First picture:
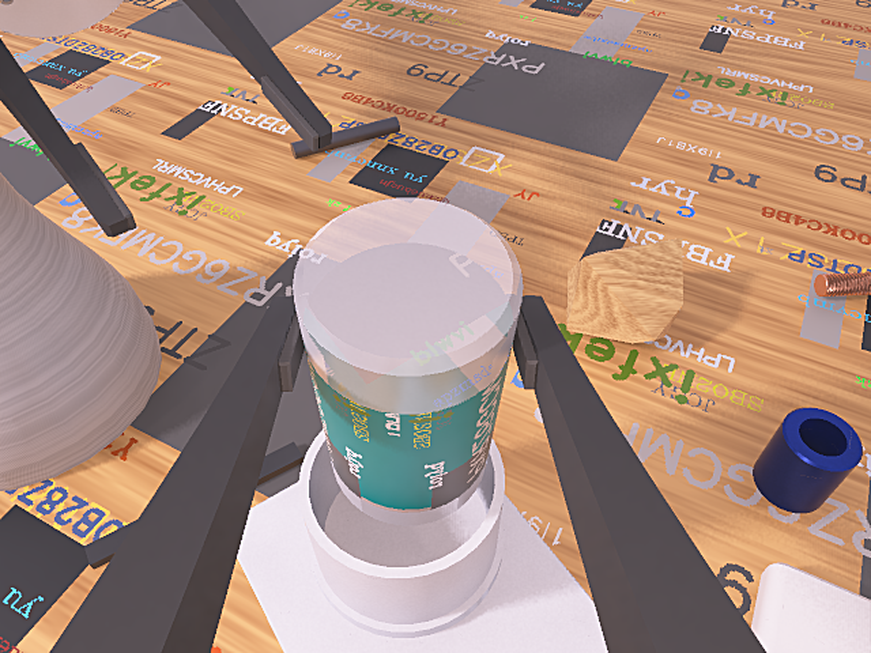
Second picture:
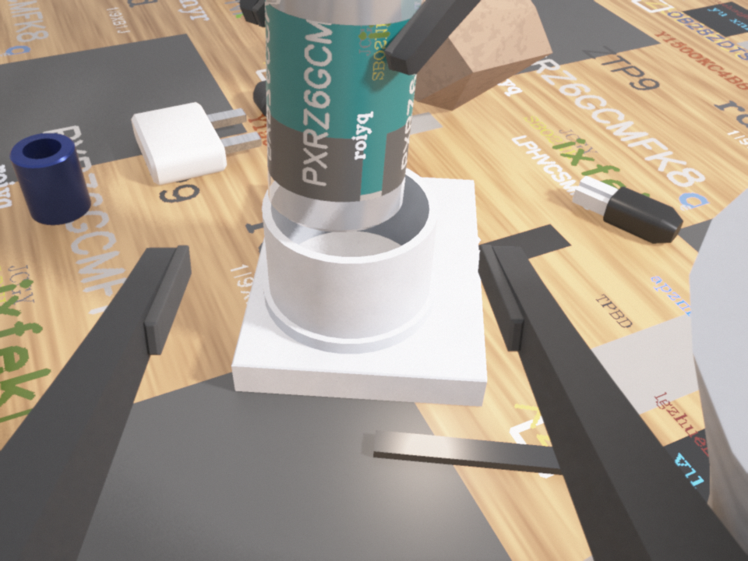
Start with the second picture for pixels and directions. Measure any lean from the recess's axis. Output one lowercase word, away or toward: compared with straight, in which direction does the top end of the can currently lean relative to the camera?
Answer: away
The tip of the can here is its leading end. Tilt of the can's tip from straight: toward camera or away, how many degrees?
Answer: Toward, 7°
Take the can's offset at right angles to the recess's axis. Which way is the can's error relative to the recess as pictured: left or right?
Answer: Left
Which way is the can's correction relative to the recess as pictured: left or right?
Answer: Right
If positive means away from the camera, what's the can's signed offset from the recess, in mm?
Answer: -2.4 mm
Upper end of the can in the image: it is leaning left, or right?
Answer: right
